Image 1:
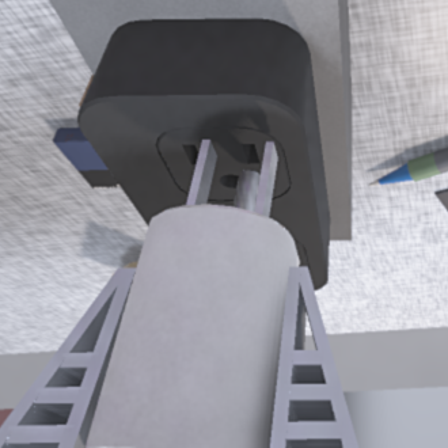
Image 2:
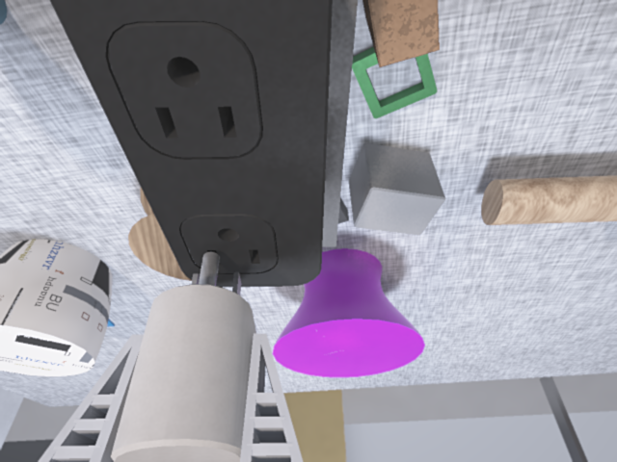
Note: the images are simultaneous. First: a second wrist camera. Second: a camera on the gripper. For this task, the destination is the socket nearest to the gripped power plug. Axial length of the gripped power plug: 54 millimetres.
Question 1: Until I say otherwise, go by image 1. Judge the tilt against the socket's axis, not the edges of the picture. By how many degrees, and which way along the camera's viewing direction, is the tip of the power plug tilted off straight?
4.9° toward the camera

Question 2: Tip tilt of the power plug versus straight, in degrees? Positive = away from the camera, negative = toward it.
-4.9°

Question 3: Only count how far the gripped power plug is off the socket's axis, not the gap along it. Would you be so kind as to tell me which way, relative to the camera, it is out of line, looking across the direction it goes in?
Toward the camera

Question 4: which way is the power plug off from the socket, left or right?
right

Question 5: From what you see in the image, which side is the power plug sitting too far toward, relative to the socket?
The right

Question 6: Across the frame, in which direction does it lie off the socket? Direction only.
right
